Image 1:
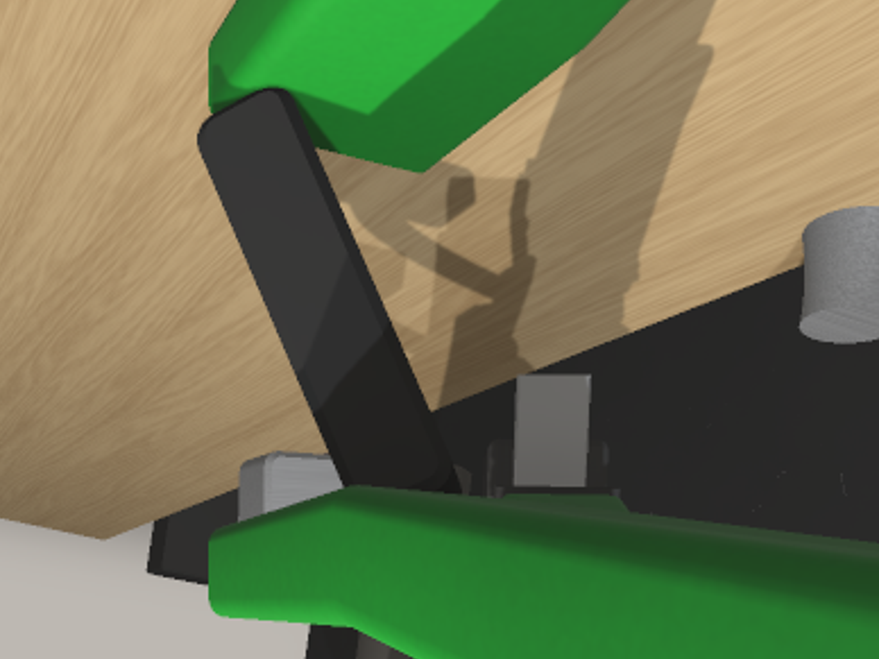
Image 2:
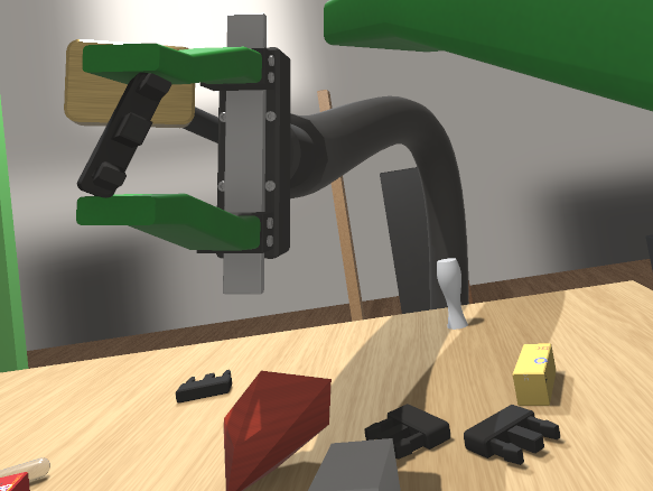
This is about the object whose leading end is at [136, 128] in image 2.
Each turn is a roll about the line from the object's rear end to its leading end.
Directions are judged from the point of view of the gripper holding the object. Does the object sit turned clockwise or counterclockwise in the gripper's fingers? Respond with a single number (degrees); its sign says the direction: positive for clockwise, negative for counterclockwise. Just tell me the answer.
-23
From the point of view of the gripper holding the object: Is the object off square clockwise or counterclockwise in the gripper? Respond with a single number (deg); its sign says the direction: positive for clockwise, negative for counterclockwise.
-23
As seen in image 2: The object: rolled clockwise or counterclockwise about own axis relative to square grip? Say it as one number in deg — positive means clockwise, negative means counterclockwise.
23
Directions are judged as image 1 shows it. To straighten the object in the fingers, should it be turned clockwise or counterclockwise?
clockwise
